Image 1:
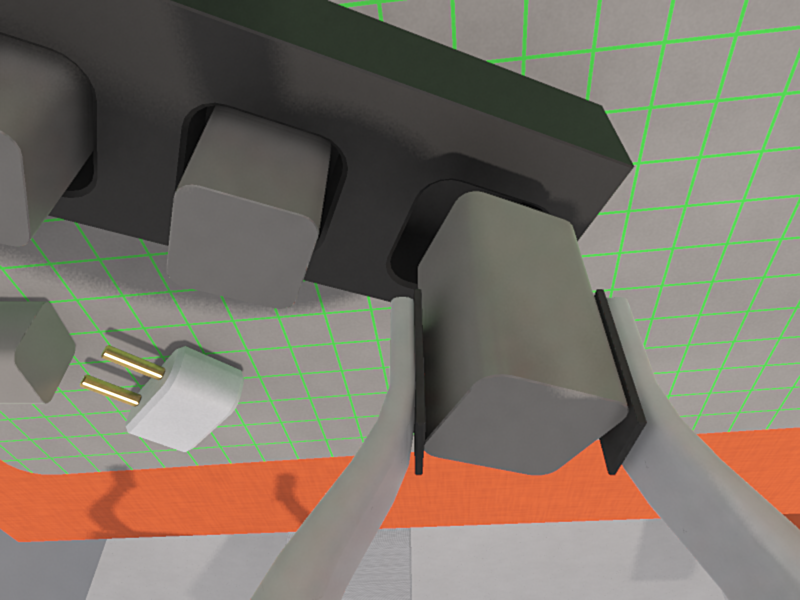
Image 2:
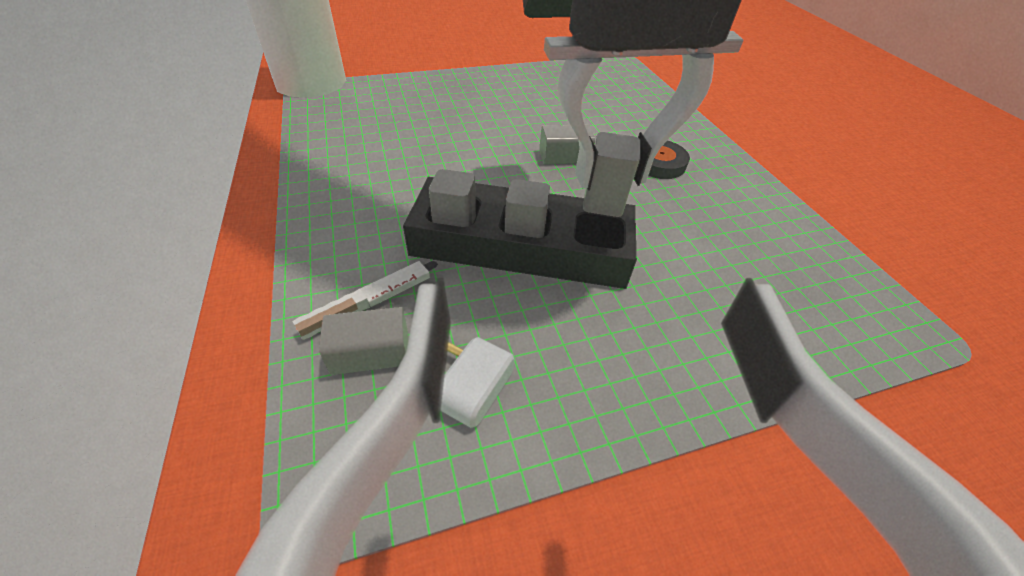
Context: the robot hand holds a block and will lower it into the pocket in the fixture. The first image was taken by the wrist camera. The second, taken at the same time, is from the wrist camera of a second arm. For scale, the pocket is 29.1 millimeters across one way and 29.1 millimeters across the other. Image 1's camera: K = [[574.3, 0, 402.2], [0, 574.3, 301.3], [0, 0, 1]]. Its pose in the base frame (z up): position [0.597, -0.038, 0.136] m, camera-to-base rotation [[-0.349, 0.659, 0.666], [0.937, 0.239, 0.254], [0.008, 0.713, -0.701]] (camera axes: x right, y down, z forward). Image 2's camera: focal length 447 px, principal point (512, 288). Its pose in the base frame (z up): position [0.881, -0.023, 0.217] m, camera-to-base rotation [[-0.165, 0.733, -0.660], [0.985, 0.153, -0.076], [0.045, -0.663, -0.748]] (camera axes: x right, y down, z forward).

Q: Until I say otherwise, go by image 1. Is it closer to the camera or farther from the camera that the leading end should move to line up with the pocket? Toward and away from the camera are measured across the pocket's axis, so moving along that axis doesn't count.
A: Farther
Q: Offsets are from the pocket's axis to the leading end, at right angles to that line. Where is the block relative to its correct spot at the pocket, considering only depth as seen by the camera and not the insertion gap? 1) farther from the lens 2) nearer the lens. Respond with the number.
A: 2
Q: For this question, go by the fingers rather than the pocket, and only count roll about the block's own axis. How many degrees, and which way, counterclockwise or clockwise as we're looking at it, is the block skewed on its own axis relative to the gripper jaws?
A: 22 degrees clockwise
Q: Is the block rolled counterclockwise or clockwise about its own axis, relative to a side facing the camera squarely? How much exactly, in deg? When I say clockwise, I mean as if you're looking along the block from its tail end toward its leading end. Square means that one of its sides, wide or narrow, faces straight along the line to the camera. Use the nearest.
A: 35 degrees clockwise
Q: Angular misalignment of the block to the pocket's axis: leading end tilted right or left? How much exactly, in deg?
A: 1 degree right
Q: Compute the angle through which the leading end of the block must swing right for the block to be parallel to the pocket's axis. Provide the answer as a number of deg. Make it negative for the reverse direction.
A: -1
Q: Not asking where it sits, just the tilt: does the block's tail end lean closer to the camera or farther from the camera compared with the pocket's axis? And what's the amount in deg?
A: 2 degrees farther
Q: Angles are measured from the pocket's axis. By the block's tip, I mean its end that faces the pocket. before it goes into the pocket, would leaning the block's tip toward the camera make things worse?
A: yes
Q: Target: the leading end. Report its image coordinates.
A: (492, 251)
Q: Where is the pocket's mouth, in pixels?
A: (467, 248)
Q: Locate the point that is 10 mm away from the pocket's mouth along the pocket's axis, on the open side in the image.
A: (471, 280)
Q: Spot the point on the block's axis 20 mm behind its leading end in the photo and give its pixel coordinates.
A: (505, 333)
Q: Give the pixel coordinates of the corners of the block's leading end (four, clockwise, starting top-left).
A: (464, 185), (581, 224), (516, 305), (412, 276)
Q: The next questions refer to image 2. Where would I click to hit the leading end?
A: (603, 202)
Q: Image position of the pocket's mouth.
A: (600, 229)
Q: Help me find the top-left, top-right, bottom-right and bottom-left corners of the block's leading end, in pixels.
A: (585, 187), (623, 192), (622, 218), (582, 211)
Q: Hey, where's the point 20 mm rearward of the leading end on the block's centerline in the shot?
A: (610, 174)
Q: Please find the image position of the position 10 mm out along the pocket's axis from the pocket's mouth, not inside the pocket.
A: (603, 216)
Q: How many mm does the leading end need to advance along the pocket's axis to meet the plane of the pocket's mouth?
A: 12.7 mm
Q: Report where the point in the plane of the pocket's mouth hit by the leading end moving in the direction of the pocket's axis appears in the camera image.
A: (599, 218)
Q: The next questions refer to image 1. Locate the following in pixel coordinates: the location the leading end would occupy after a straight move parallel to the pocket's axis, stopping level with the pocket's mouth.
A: (485, 211)
